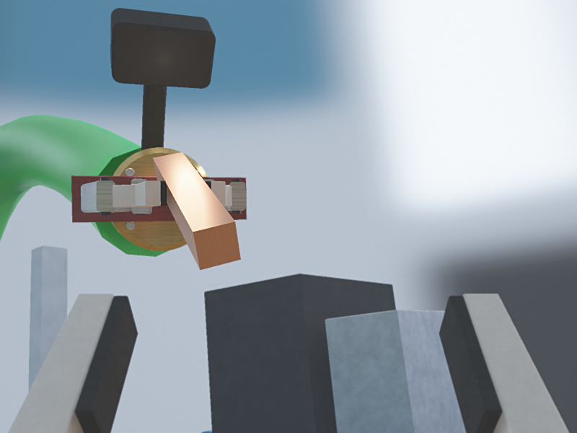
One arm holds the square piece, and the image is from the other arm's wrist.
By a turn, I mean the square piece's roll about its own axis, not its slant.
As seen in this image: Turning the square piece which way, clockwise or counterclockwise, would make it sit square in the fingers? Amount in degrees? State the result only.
Clockwise, 12°
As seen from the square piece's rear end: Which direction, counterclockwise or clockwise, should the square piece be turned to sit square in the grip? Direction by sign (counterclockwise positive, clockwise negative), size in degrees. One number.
12
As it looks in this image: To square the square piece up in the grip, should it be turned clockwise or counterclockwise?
Clockwise
